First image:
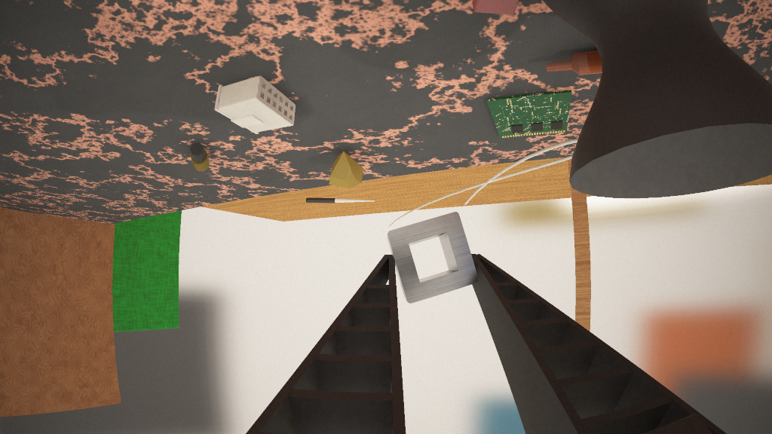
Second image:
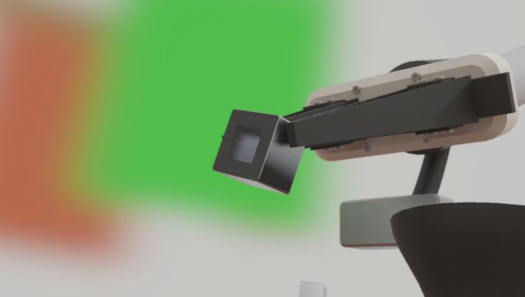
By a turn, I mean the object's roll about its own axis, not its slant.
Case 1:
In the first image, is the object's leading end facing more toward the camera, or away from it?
away
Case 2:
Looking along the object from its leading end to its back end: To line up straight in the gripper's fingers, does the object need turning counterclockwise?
yes
